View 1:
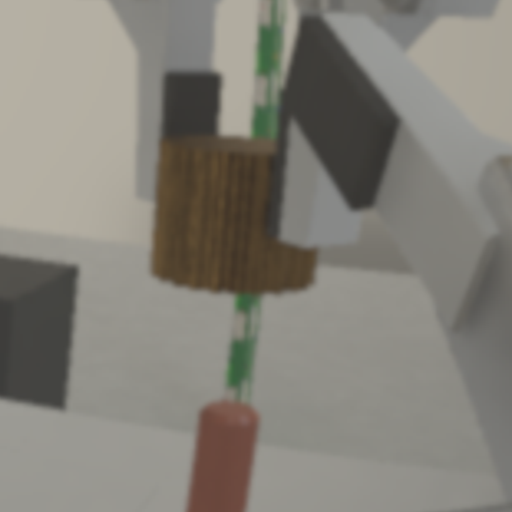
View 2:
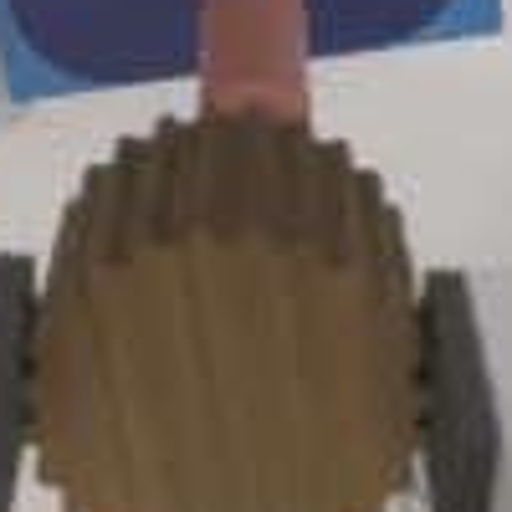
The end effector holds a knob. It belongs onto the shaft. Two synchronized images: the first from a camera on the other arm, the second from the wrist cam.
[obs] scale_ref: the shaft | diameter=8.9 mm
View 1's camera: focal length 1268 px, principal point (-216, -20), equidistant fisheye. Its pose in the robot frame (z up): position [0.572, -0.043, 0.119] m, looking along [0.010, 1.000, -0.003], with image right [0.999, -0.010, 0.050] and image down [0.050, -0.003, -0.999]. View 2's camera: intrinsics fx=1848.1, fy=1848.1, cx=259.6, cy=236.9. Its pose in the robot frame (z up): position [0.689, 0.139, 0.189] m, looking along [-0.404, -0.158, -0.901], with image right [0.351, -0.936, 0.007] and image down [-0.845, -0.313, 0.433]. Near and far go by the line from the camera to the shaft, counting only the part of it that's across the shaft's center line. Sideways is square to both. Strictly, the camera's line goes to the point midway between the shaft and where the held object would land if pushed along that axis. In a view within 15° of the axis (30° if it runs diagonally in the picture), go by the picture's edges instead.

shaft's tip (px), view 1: (230, 408)
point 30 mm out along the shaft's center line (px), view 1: (253, 200)
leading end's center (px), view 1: (232, 277)
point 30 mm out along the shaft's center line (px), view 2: (256, 334)
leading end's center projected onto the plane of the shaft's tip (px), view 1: (217, 406)
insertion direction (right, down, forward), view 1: [-0.05, 1.00, 0.00]
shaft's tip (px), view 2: (254, 141)
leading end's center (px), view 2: (232, 269)
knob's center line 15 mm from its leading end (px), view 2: (226, 385)
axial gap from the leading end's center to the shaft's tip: 19 mm
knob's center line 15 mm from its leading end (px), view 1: (241, 170)
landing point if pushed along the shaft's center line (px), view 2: (233, 156)
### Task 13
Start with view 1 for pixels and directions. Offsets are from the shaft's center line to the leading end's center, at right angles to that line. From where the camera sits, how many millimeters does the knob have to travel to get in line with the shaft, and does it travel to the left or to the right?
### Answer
2 mm, to the right
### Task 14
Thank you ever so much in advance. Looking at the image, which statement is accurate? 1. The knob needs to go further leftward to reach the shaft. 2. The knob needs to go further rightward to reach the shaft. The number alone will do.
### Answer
2
